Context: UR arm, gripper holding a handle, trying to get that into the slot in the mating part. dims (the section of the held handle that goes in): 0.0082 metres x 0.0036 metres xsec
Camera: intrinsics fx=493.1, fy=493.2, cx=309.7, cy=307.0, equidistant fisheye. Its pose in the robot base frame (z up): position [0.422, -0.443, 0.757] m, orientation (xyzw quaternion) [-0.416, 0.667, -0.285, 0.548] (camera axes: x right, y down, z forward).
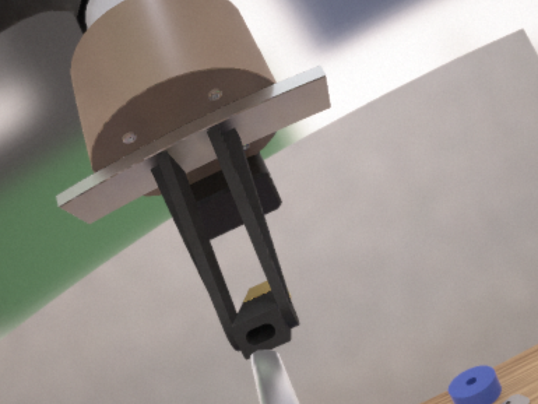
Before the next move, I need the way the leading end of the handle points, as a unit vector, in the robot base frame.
[0.99, 0.13, 0.03]

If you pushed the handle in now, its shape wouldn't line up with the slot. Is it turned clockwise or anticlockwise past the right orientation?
It's turned clockwise past it.

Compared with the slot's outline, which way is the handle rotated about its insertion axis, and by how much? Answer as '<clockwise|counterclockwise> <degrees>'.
clockwise 23

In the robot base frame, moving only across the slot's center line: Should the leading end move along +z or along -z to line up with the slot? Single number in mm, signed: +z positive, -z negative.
1.8

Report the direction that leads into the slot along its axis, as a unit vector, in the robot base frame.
[1.00, 0.00, -0.03]

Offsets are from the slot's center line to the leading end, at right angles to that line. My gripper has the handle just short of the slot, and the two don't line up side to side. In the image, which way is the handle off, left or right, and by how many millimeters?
Right, 2.0 mm

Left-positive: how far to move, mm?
2.0 mm
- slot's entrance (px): (260, 334)
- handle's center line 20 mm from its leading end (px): (271, 377)
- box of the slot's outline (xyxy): [245, 323, 275, 345]
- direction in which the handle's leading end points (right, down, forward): [-0.18, -0.21, 0.96]
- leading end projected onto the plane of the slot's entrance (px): (266, 337)
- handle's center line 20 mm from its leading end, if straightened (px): (259, 378)
